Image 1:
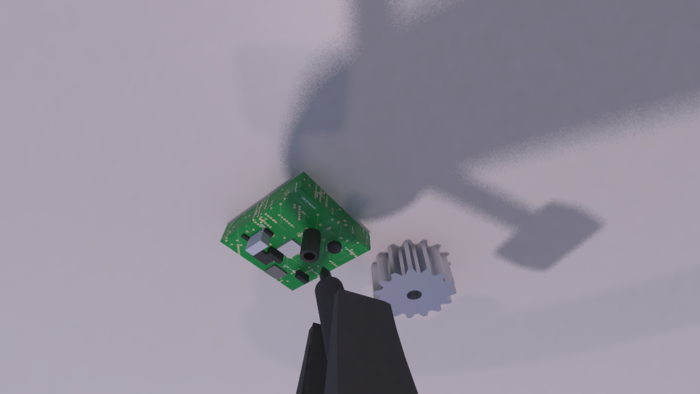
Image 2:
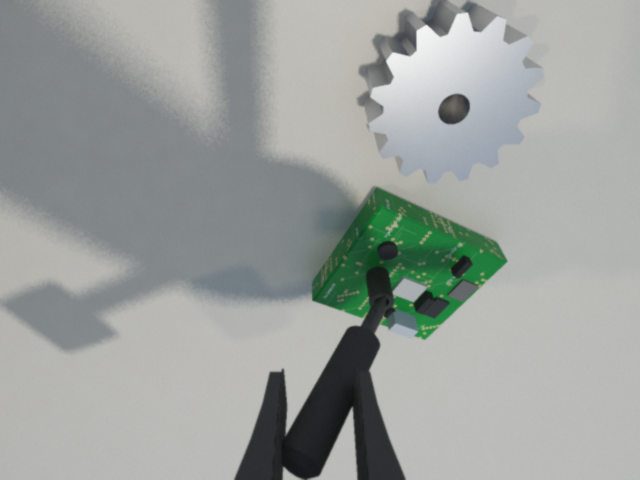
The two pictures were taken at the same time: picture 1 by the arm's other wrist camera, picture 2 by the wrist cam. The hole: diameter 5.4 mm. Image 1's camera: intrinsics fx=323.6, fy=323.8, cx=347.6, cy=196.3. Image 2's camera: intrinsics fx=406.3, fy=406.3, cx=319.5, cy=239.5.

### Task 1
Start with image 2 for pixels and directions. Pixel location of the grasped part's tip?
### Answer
(385,295)
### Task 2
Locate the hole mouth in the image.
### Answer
(381,302)
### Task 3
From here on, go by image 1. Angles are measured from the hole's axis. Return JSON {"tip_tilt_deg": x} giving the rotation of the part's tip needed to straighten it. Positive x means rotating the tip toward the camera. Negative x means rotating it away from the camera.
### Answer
{"tip_tilt_deg": 26}
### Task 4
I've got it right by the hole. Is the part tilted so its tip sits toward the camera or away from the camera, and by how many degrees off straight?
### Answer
Tip away from the camera, 26°
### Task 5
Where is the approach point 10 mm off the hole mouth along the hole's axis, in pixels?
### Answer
(307,273)
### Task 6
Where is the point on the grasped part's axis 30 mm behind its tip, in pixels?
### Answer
(332,302)
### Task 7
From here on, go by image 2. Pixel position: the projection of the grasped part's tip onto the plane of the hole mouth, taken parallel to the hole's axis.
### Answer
(384,288)
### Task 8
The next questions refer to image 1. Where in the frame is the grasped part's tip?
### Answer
(323,267)
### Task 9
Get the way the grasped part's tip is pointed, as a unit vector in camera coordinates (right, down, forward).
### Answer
[-0.19, -0.23, 0.95]
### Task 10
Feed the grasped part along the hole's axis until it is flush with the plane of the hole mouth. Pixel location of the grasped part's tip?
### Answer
(323,260)
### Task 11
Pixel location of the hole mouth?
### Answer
(309,256)
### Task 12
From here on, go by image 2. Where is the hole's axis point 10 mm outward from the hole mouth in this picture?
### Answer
(385,324)
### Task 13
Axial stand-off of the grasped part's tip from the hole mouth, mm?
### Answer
3.6 mm
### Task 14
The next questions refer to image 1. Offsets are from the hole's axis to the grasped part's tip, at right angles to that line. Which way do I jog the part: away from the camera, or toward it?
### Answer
toward
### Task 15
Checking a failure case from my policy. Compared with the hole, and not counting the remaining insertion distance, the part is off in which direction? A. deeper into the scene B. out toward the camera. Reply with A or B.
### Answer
A
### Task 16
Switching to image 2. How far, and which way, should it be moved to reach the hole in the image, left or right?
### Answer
1.7 mm left
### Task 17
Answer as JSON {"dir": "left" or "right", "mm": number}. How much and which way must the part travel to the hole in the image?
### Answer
{"dir": "left", "mm": 1.7}
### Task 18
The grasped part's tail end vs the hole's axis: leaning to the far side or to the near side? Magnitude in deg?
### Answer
Near side, 6°
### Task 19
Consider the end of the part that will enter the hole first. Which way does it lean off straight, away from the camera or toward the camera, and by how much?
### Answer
Away from the camera, 6°
